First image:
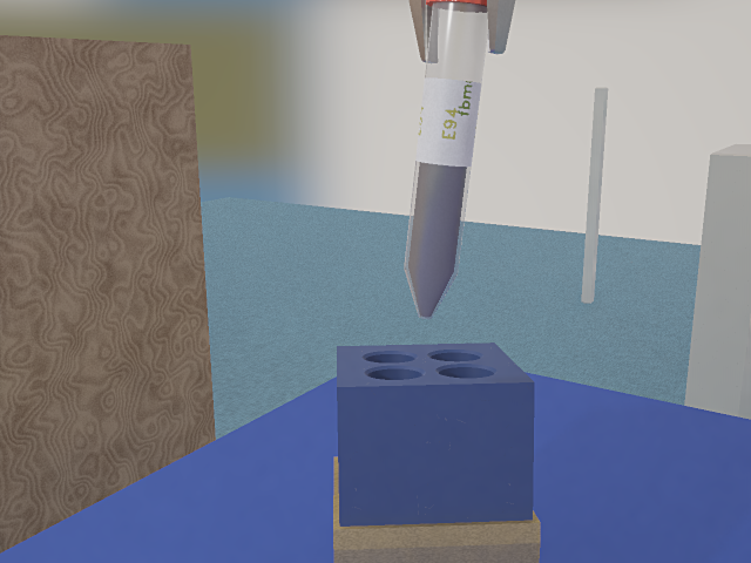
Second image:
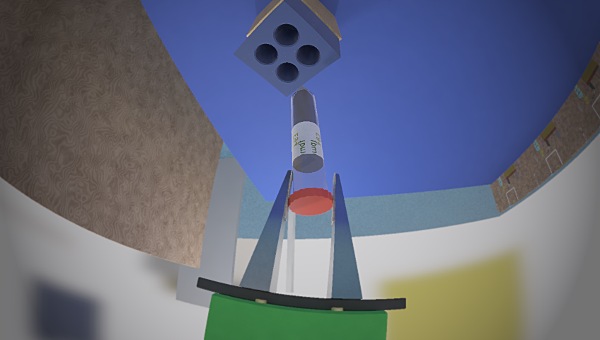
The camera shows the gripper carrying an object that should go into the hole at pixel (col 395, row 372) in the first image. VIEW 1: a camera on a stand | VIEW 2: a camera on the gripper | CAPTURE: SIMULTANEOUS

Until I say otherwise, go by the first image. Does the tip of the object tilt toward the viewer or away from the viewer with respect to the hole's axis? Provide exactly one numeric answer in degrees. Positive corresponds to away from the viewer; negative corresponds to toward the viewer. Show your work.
If it were straight, the object would be seen about 80° from end-on
It's seen about 75° from end-on
Its tail end leans 80 - 75 = 5° toward the viewer, so its tip points away from the viewer
Answer: 5
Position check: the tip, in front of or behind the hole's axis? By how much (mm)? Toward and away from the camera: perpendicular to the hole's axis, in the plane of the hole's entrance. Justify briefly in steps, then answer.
The first image: tip at (425, 317), hole at (395, 372)
The second image: tip at (302, 88), hole at (287, 72)
Let g be the gap along the axis, d the offset away from the first image's camera, and s the offset to the right in the first image
s ≈ 12.5 mm
In the first image it looks 21.6 mm out along the axis: 0.97 g + 0.24 d = 21.6
In the second image it looks 17.9 mm across the axis (right is positive): -0.84 d + 0.55 s = 17.9
Solving: g = 25.5 mm, d = -13.1 mm
Answer: 13.1 mm in front
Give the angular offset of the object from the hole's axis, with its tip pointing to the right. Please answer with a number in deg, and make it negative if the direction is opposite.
-7
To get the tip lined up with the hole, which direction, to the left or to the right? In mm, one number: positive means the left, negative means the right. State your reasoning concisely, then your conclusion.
Tip at (425, 317), hole at (395, 372)
Gap along the axis ≈ 25.6 mm
Pushed straight in, it lands at (425, 380)
Its miss has a component of 30.5 px to the right
Scale that way ≈ 2.44 px/mm
Offset = 30.5 / 2.44 = 12.5 mm
Answer: 12.5
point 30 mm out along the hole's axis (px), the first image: (394, 301)
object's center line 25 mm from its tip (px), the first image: (432, 256)
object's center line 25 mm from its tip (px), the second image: (303, 103)
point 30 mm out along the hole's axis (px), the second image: (282, 87)
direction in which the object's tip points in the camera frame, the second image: [-0.04, -0.81, 0.58]
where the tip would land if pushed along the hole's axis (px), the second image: (304, 75)
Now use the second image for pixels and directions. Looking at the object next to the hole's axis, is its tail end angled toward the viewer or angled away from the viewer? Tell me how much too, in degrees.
2° toward
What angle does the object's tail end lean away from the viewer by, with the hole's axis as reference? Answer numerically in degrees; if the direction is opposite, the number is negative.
-2
